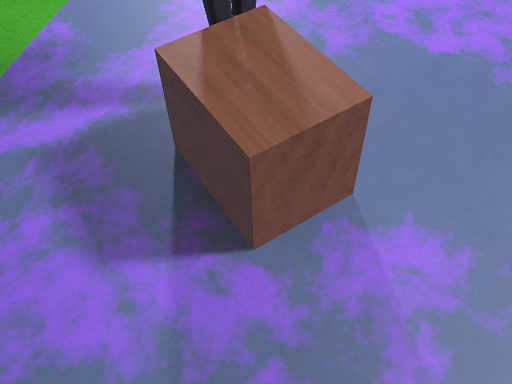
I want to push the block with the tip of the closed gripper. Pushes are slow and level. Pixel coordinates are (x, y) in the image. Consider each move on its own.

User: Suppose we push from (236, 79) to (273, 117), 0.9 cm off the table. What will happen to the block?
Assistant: It slides, and turns clockwise by about 10° (seen from above).

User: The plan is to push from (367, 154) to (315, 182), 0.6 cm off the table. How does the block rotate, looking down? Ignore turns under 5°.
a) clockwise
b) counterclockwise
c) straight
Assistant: a

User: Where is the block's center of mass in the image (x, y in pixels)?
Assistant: (259, 125)

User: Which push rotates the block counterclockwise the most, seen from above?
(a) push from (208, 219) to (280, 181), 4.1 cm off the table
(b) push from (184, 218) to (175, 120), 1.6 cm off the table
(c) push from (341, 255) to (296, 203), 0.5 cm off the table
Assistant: (a)

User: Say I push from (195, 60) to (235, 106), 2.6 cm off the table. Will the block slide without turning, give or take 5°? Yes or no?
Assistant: Yes

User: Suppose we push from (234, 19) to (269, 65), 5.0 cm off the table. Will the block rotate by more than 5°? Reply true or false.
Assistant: true

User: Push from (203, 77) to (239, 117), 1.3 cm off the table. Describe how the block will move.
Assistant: It slides along with almost no turn.

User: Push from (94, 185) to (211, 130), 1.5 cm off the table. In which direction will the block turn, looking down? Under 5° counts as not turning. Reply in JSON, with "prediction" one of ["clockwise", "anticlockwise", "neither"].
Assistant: {"prediction": "clockwise"}

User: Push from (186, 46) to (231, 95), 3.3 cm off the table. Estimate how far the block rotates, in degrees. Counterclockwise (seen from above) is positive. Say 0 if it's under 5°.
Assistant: 0

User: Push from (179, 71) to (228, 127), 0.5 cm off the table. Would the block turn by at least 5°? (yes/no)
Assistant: no

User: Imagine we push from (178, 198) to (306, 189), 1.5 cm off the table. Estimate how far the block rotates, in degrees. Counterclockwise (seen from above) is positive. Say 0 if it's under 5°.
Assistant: 45

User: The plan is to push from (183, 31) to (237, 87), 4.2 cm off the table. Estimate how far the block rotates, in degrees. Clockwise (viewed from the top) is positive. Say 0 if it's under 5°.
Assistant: 0

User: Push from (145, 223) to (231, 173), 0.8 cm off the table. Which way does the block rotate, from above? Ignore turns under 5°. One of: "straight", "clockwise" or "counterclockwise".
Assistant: straight
